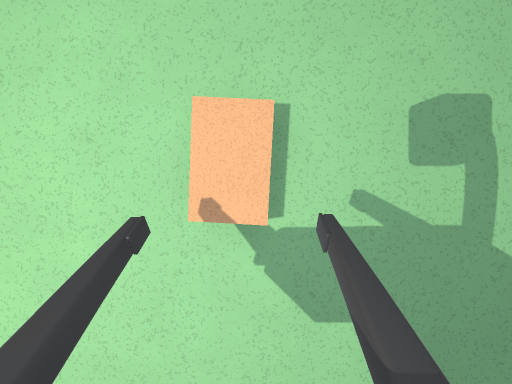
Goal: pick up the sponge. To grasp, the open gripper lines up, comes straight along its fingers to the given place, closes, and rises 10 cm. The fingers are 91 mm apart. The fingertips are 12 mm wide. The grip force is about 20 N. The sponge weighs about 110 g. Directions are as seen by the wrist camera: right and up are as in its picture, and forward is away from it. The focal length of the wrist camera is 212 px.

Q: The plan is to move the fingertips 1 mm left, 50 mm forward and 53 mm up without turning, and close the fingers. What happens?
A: It's held firmly, and lifts cleanly.

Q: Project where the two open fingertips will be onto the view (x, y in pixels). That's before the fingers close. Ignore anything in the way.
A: [179, 145] and [296, 143]
